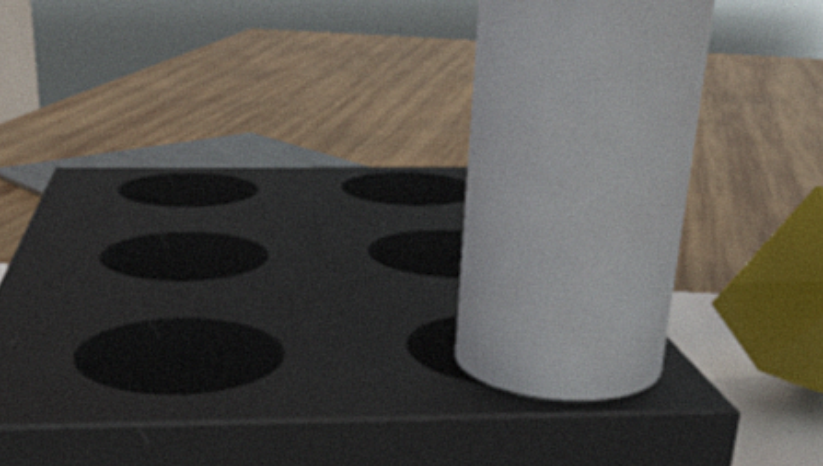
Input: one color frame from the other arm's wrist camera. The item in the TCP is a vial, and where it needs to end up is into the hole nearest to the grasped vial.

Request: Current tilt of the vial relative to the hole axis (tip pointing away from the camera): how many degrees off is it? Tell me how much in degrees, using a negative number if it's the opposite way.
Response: 0

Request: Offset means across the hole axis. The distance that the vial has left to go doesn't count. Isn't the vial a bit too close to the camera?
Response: Yes

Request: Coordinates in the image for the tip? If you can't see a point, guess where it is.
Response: (556, 365)

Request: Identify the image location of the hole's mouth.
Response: (508, 347)

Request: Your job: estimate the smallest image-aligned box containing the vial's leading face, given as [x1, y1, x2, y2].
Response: [465, 333, 649, 402]

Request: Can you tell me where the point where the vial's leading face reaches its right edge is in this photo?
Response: (649, 373)

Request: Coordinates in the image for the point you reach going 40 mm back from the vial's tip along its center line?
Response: (587, 74)

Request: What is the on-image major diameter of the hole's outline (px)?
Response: 206 px

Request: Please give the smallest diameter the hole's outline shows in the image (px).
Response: 73 px

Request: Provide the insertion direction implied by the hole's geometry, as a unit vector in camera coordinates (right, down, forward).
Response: [-0.02, 0.90, 0.43]

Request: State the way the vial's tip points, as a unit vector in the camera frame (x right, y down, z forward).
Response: [-0.02, 0.90, 0.43]

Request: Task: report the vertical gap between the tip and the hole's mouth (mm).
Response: 0 mm

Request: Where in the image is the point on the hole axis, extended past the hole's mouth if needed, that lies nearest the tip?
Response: (508, 346)

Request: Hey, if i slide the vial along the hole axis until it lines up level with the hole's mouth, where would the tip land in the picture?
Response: (556, 366)
